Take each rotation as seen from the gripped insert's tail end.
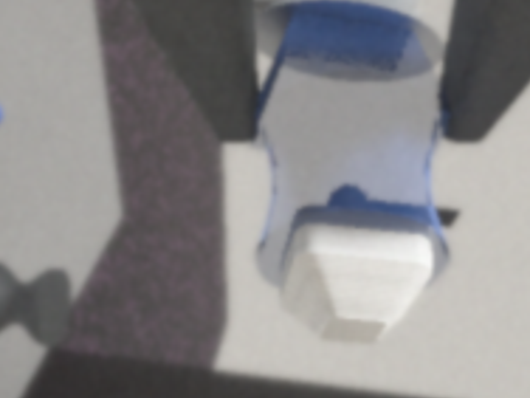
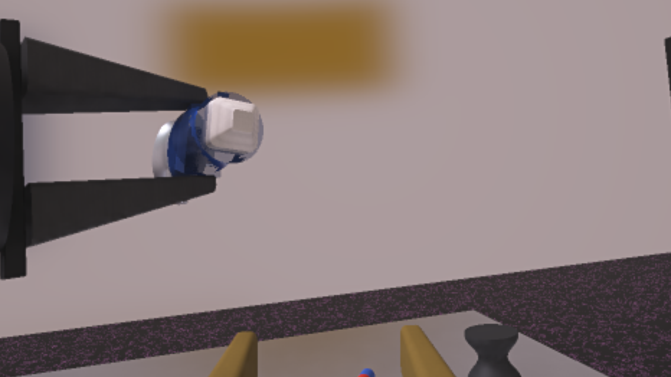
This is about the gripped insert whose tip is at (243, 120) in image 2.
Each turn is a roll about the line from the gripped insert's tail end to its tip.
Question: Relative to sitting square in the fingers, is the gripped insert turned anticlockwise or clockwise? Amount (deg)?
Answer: 10° anticlockwise
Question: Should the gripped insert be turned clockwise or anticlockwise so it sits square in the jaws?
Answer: Clockwise
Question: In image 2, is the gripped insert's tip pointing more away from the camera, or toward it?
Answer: Toward
